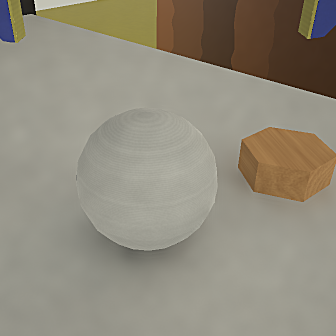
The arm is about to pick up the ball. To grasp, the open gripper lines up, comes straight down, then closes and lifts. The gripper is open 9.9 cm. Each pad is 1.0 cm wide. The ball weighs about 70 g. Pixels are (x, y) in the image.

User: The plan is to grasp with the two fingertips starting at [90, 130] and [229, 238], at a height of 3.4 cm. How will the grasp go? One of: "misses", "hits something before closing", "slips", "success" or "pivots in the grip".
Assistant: success
